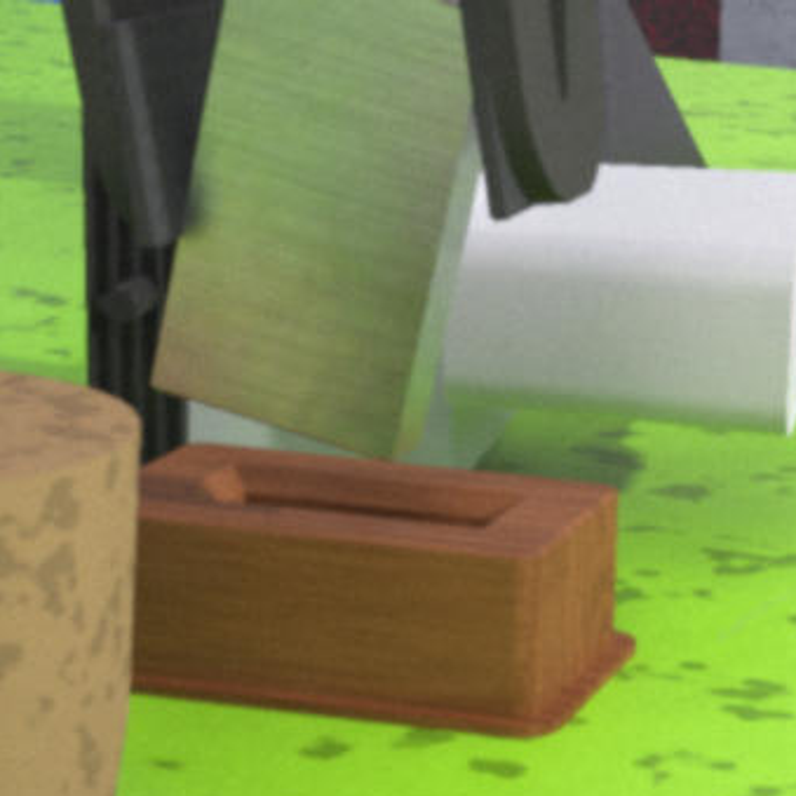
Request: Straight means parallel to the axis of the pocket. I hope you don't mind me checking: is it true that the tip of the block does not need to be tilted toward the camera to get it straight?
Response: No
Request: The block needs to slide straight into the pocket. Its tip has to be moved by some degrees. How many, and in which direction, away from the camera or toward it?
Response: 3.7 degrees, toward the camera.
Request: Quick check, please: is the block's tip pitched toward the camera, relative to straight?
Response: No
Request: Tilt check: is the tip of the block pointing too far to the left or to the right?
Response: left
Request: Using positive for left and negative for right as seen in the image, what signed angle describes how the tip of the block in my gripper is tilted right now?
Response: 11.2°
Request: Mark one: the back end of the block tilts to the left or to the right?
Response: right
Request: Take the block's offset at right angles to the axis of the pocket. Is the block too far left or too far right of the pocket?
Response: left
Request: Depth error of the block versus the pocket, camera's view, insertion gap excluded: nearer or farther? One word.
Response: nearer
